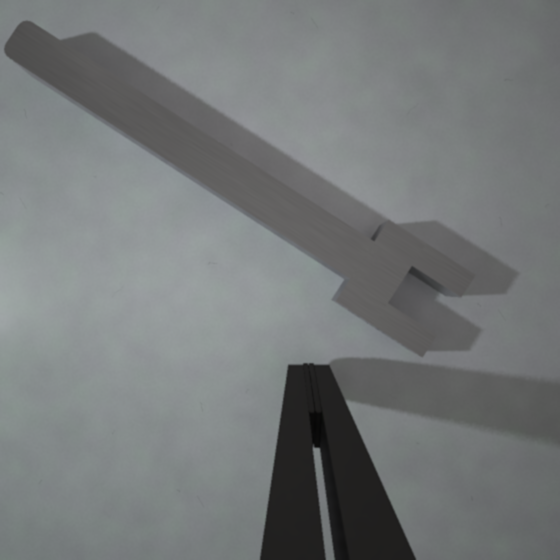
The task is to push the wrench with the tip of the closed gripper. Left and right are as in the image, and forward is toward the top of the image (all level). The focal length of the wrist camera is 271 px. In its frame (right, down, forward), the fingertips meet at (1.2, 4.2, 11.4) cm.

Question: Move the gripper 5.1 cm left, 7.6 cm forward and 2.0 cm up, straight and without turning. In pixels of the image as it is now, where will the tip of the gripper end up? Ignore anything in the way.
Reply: (169, 182)

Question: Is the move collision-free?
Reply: Yes
